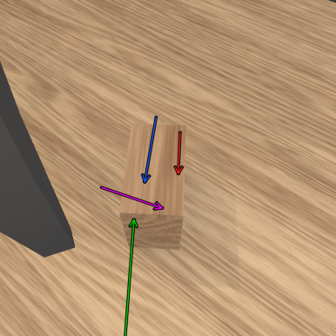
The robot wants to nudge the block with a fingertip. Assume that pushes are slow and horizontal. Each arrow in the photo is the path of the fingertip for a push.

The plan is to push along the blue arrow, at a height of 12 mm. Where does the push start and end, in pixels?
From (156, 116) to (144, 182)

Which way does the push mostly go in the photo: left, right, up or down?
down

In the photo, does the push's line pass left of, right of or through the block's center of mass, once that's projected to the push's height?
Left of it

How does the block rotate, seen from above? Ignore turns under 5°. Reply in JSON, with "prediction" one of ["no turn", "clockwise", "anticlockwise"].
{"prediction": "anticlockwise"}
